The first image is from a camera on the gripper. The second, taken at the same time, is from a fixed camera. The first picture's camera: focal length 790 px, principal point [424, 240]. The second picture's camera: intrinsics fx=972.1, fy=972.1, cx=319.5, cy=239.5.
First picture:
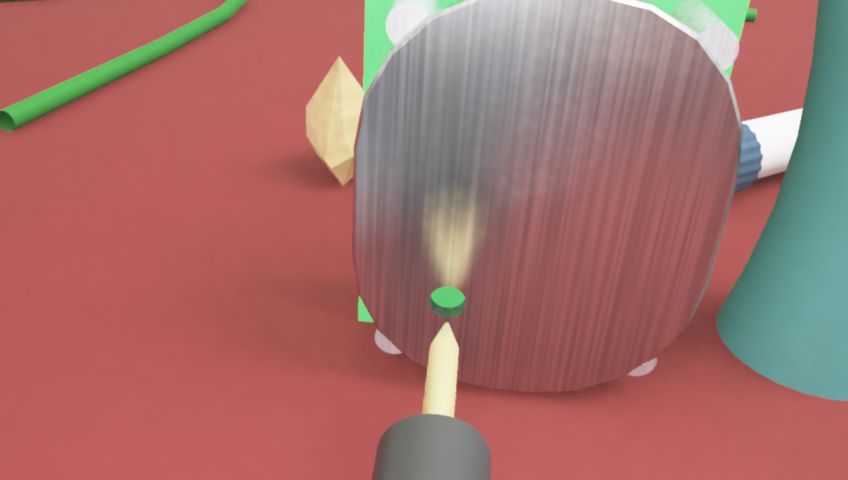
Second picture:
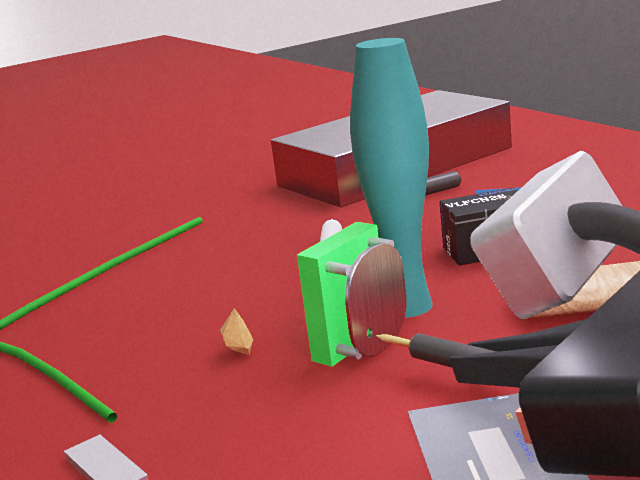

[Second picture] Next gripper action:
It's lined up and straight, so guide it straight in.
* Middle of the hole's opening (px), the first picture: [447, 302]
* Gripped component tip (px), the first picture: [446, 323]
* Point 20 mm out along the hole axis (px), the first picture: [438, 411]
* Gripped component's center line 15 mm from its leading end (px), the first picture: [438, 407]
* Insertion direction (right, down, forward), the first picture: [0.07, -0.50, 0.87]
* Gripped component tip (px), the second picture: [376, 335]
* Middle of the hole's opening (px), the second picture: [369, 333]
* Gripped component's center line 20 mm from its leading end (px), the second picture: [412, 344]
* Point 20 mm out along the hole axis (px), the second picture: [405, 341]
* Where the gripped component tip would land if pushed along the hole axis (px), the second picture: [370, 334]
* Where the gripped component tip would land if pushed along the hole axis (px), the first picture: [448, 306]
